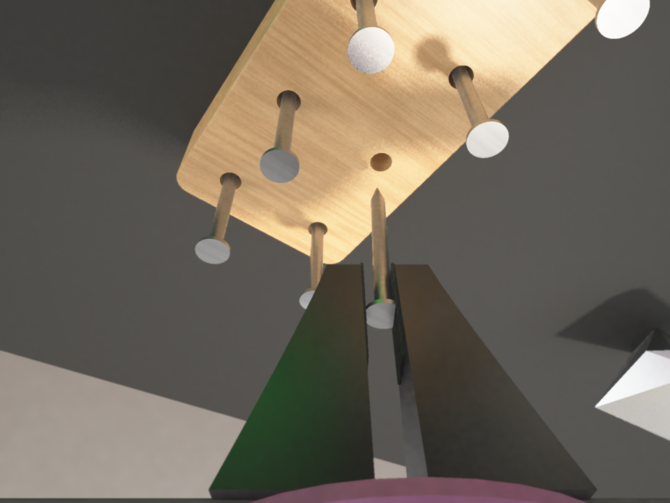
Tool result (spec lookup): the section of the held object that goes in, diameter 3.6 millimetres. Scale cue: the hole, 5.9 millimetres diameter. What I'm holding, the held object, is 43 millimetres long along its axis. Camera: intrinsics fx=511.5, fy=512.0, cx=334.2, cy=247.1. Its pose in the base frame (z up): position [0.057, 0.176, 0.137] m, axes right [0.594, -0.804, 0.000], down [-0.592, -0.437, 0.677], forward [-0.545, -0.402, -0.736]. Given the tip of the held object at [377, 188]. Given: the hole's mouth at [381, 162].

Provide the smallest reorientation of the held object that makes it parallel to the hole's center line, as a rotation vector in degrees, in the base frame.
[1, 1, 0]

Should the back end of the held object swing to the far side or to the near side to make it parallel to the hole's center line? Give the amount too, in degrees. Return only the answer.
0 degrees

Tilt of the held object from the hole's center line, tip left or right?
Right

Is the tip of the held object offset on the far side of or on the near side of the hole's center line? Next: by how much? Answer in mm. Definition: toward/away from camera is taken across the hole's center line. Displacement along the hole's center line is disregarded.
3 mm to the far side

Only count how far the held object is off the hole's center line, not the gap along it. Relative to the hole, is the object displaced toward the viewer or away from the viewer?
Away from the viewer

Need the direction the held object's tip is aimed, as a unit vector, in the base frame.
[0.02, -0.02, -1.00]

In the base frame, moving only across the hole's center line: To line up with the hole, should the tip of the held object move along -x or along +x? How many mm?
3 mm +x

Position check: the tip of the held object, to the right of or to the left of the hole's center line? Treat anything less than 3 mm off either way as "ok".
ok

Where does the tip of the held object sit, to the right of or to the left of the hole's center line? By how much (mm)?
2 mm left

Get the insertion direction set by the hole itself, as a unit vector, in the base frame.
[0.00, 0.00, -1.00]

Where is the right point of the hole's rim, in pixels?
[392, 160]

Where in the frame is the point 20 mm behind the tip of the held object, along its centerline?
[379, 239]

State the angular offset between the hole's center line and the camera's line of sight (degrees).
34

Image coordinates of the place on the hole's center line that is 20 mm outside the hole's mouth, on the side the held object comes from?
[386, 209]

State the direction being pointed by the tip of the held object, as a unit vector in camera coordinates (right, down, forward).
[0.03, -0.68, 0.74]

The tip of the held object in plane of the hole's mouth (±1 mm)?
No

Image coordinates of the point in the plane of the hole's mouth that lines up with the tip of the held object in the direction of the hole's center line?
[375, 172]
